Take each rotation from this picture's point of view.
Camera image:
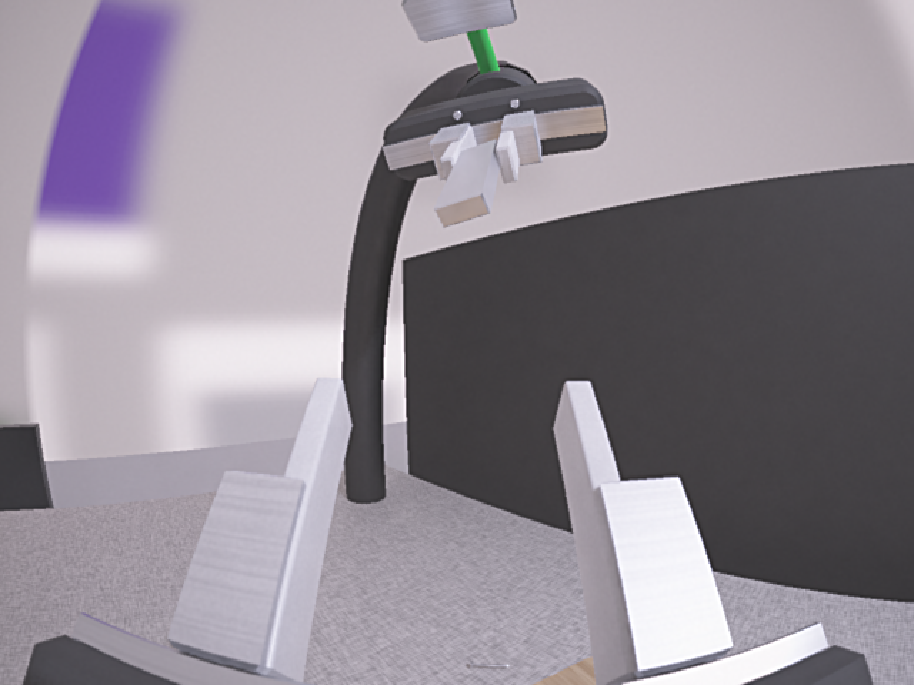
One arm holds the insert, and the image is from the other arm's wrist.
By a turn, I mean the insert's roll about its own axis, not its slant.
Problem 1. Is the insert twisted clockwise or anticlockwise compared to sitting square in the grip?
Anticlockwise
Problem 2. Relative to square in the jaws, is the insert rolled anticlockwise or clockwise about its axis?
Anticlockwise
